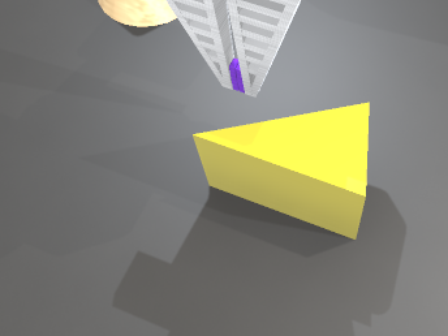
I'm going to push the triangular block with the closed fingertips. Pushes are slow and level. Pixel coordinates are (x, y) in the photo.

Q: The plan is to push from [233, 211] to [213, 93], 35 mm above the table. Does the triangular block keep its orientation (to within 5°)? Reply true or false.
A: false
